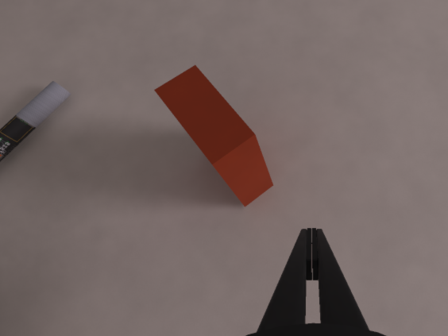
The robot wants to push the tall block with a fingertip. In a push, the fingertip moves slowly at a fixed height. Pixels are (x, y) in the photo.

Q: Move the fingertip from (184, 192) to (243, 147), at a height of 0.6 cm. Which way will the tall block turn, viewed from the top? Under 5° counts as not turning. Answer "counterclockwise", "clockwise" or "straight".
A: clockwise
